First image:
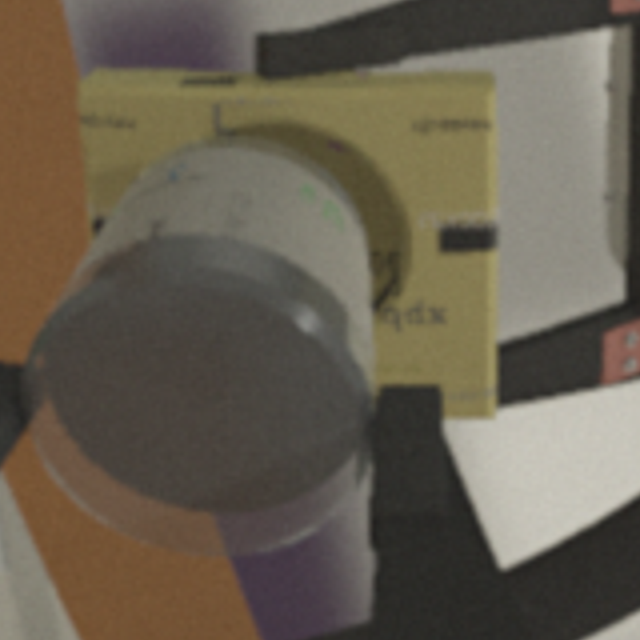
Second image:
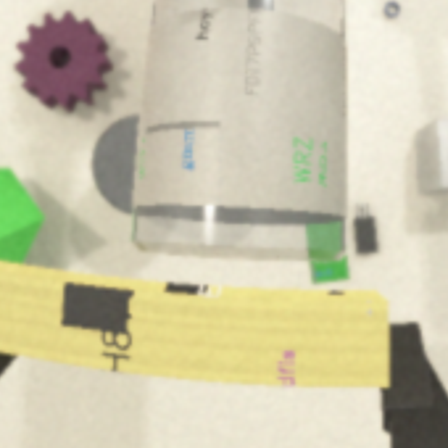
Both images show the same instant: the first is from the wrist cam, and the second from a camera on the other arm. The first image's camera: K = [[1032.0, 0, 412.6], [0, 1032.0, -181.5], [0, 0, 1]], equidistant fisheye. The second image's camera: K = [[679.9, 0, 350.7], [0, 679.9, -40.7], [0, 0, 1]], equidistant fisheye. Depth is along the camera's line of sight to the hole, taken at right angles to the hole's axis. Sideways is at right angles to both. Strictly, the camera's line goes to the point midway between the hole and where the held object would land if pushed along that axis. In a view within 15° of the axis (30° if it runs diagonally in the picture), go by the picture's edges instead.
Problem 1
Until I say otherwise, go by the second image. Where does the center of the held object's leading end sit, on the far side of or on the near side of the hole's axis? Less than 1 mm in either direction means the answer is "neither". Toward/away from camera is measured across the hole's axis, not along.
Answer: Far side

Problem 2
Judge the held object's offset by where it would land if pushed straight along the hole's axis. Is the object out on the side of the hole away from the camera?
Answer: Yes

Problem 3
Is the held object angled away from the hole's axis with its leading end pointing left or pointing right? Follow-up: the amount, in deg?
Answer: 1° right

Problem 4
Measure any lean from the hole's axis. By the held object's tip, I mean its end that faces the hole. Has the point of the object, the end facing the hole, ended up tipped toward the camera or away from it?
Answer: Away from it

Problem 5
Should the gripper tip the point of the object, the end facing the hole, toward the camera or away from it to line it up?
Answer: Toward the camera
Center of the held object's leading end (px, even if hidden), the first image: (239, 253)
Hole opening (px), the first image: (276, 245)
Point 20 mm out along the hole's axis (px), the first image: (262, 283)
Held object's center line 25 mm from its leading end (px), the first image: (225, 306)
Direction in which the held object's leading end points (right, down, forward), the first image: [-0.06, 0.02, 1.00]
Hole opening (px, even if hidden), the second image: (225, 294)
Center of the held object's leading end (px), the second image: (238, 258)
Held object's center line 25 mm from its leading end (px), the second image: (242, 155)
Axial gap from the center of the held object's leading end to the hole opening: 9.1 mm
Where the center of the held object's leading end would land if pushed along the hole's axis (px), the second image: (237, 296)
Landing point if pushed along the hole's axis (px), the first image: (246, 236)
